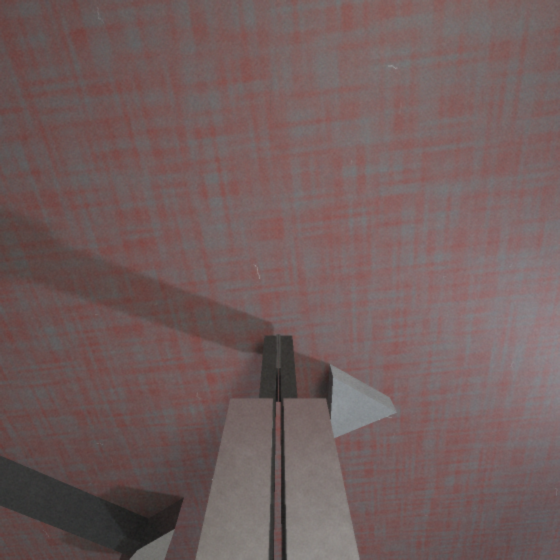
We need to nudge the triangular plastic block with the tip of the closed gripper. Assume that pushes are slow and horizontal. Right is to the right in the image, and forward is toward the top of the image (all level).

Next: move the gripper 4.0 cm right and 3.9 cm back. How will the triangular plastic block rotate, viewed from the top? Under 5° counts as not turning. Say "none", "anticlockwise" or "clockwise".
none
